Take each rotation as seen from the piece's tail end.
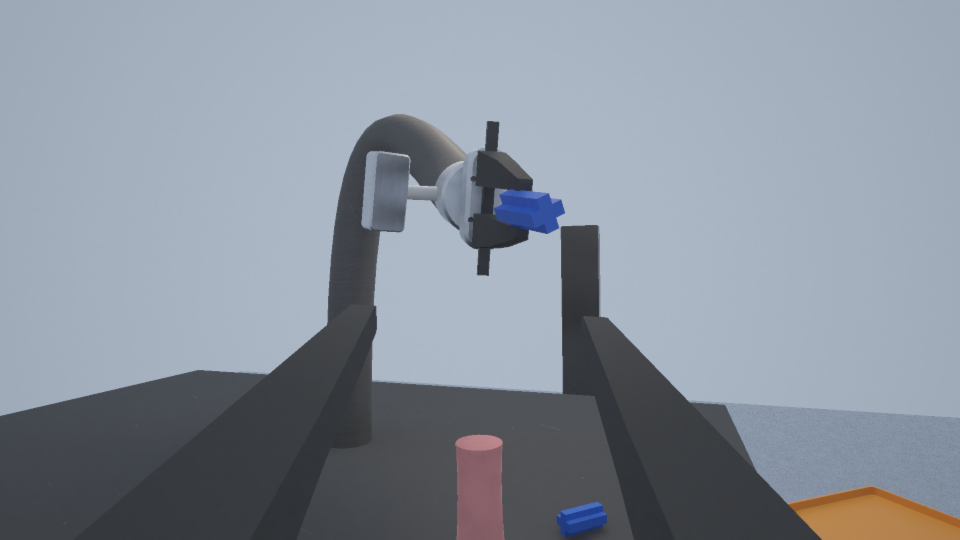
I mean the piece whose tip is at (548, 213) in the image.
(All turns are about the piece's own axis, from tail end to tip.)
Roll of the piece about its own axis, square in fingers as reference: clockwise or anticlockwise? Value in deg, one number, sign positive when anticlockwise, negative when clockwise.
-25.3

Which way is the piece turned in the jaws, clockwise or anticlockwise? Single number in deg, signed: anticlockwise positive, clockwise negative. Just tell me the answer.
-25.3
